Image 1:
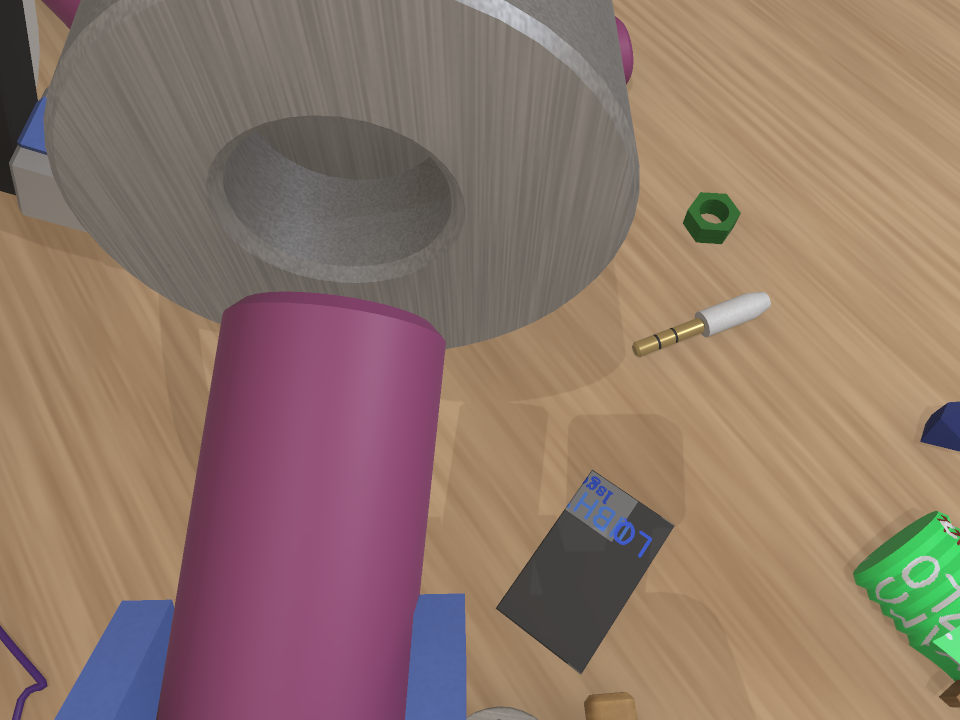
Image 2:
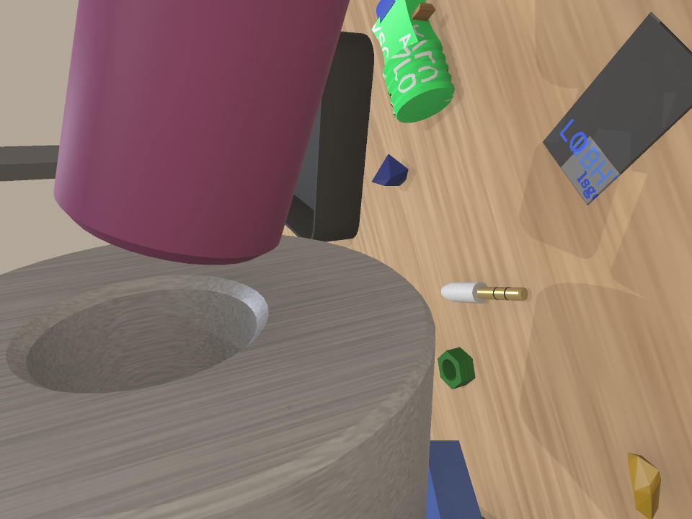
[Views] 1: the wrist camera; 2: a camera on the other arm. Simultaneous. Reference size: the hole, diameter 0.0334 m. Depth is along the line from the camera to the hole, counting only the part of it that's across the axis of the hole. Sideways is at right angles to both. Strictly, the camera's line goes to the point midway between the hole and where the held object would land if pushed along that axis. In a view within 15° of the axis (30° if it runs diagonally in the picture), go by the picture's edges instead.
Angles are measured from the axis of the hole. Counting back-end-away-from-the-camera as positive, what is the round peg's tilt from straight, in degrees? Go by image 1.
18.3 degrees
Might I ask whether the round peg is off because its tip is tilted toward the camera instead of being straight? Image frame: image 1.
Yes
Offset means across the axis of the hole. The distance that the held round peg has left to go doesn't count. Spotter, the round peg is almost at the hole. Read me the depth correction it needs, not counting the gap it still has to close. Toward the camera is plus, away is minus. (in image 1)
+6 mm
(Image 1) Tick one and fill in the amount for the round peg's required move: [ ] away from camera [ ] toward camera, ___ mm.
Toward camera, 6 mm
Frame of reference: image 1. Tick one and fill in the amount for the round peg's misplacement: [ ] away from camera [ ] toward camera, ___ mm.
Away from camera, 6 mm
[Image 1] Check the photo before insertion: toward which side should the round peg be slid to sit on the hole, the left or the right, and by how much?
The left, 1 mm
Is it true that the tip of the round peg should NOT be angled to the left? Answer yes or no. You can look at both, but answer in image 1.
no
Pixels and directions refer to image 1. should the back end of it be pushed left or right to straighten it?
right
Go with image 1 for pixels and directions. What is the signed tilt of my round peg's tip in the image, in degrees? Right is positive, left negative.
2.6°
